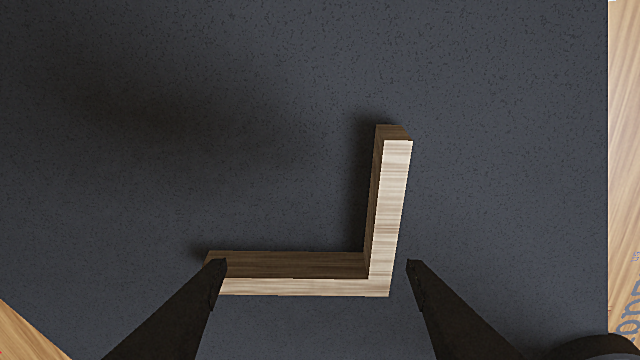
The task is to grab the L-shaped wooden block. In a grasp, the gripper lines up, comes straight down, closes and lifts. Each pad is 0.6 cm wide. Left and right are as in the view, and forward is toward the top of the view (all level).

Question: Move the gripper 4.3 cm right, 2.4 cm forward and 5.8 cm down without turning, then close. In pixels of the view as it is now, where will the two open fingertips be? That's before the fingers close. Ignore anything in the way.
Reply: (325, 158) and (463, 160)

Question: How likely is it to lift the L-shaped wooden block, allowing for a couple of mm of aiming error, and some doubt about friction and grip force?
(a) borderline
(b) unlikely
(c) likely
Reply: c
